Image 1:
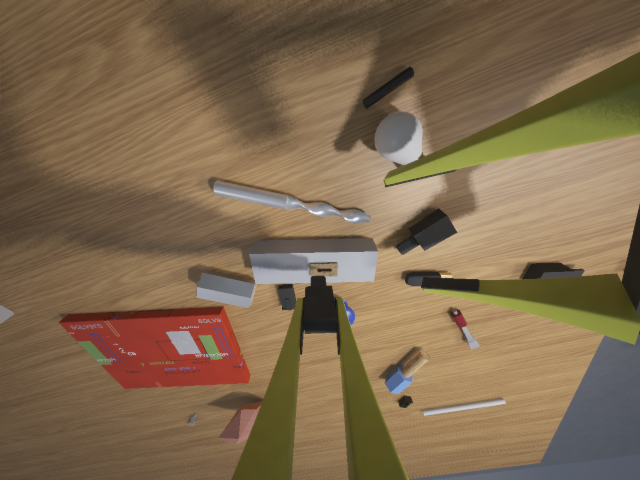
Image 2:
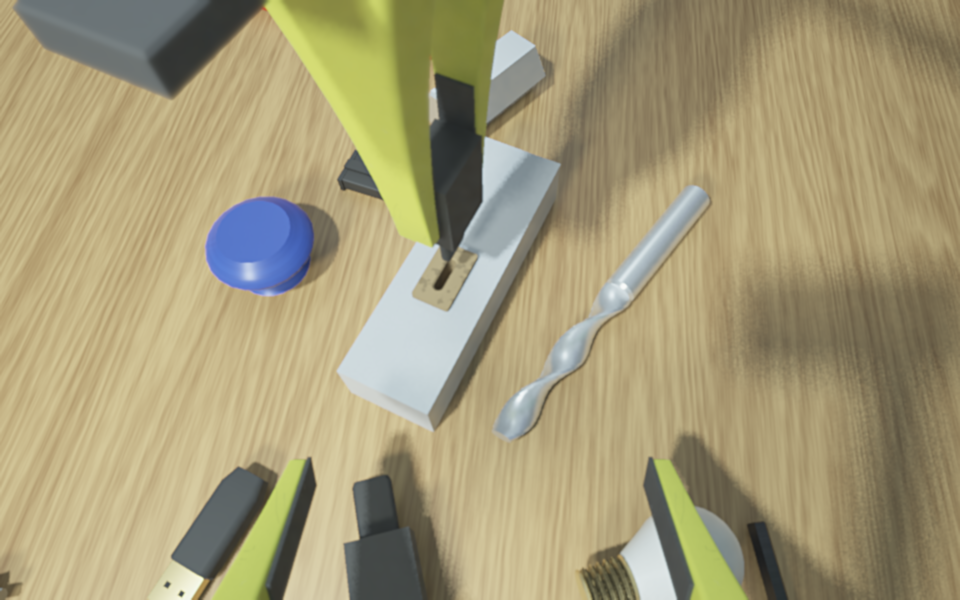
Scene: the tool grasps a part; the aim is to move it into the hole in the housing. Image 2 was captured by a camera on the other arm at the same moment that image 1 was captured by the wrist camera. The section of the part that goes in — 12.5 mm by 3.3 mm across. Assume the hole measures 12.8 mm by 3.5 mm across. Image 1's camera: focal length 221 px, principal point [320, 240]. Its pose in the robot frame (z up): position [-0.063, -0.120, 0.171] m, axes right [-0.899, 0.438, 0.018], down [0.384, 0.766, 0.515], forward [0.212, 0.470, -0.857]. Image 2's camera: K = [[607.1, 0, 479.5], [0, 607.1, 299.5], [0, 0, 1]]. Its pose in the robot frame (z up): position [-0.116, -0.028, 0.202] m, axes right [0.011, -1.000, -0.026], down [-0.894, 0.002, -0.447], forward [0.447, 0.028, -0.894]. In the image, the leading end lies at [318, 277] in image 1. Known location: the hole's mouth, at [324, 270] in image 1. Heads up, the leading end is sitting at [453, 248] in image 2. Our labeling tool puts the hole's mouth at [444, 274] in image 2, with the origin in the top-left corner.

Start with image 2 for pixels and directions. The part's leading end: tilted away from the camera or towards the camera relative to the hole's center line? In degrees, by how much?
1° away
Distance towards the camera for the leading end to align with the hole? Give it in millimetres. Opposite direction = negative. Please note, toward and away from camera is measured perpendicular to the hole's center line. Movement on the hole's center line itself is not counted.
3.5
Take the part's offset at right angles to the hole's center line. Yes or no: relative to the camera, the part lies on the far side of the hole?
Yes
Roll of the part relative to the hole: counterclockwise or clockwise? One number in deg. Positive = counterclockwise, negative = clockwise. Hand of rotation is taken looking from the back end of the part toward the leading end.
-1
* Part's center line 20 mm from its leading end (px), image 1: [318, 295]
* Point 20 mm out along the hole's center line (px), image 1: [324, 286]
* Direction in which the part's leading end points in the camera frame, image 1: [-0.04, -0.51, 0.86]
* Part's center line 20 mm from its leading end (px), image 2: [448, 213]
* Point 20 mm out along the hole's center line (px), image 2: [439, 242]
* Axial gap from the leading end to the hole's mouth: 9.9 mm
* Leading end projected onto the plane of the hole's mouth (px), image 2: [455, 263]
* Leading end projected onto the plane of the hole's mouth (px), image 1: [317, 269]
